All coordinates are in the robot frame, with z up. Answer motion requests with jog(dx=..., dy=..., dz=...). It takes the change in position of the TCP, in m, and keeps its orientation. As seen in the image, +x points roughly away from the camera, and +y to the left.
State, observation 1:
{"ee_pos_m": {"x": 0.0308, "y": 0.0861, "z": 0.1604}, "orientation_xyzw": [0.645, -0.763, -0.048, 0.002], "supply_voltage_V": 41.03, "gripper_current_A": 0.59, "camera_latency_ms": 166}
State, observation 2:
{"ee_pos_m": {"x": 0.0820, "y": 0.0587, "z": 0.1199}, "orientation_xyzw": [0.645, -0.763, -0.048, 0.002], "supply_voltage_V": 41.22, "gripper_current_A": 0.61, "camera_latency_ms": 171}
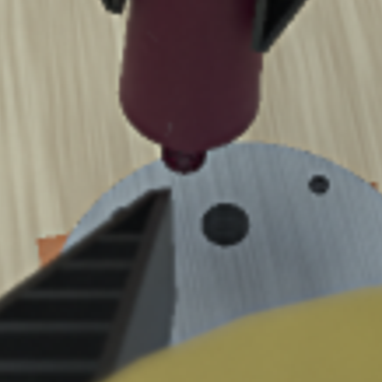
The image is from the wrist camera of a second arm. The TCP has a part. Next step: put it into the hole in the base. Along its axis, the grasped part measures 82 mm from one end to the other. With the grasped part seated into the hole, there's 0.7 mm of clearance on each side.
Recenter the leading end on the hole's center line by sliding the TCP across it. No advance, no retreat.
jog(dx=-0.0022, dy=-0.0092, dz=0.0000)

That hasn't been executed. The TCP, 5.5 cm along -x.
jog(dx=-0.0550, dy=0.0000, dz=0.0000)

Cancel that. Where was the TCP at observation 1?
{"x": 0.0308, "y": 0.0861, "z": 0.1604}
